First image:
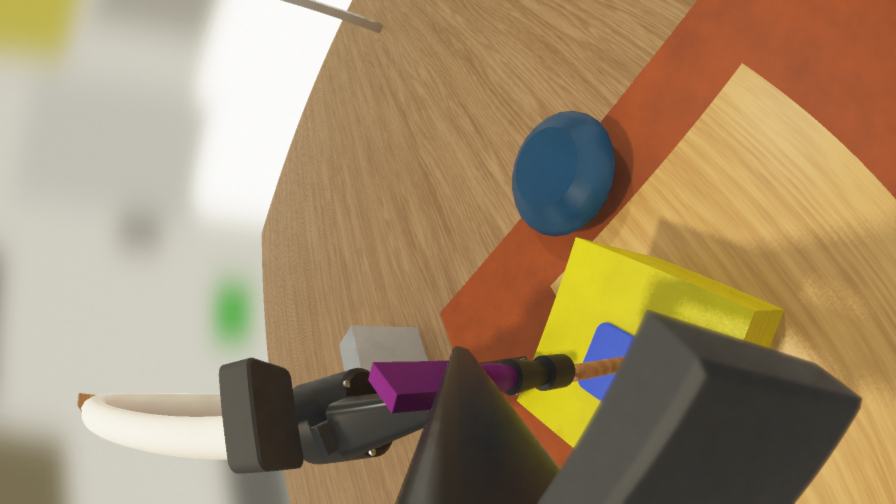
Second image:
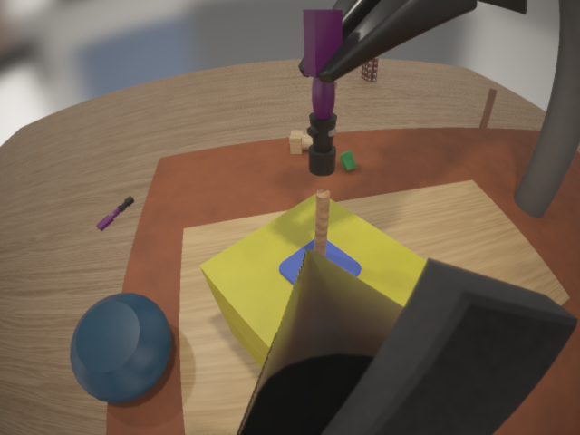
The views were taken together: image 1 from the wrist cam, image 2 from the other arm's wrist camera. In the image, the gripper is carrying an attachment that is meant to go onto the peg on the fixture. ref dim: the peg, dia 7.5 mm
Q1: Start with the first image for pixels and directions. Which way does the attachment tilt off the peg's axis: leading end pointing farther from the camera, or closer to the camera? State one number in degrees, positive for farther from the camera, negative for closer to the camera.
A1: 0.4
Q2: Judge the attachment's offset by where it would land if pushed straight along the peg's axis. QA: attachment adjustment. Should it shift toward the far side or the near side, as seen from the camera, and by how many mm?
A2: Far side, 4 mm
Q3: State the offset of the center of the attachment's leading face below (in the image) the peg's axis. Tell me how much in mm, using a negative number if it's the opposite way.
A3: -2
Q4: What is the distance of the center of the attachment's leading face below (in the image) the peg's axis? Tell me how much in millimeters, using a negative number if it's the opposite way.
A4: -2
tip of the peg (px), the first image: (571, 373)
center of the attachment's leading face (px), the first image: (562, 370)
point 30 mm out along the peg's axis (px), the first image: (521, 380)
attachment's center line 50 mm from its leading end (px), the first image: (460, 381)
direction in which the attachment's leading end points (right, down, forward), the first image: [0.81, 0.13, 0.58]
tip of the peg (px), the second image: (323, 192)
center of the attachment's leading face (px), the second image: (321, 169)
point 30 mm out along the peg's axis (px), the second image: (325, 140)
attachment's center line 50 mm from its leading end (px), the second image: (323, 71)
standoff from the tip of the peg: 11 mm
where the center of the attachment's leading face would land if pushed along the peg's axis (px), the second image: (321, 187)
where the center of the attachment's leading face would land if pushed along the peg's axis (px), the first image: (579, 368)
